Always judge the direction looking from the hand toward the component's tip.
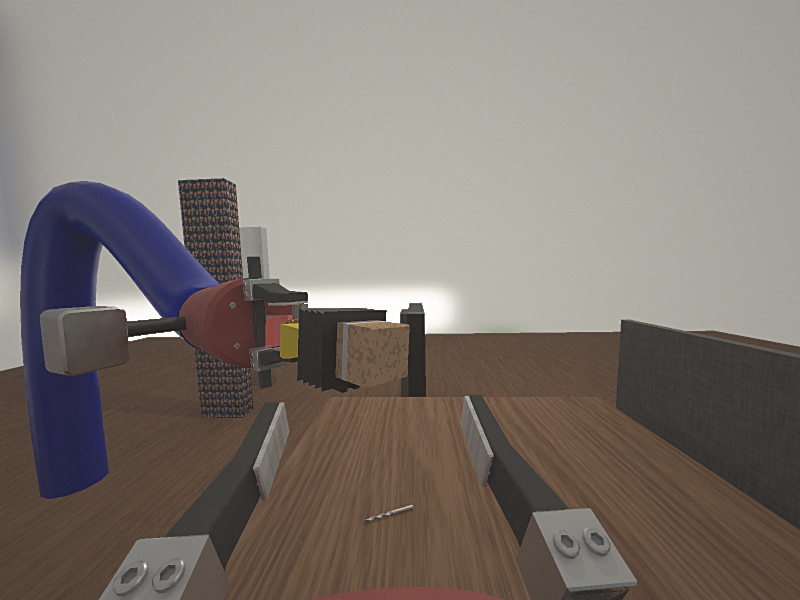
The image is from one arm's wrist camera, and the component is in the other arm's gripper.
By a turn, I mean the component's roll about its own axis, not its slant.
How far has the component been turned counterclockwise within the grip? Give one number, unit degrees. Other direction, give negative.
+5
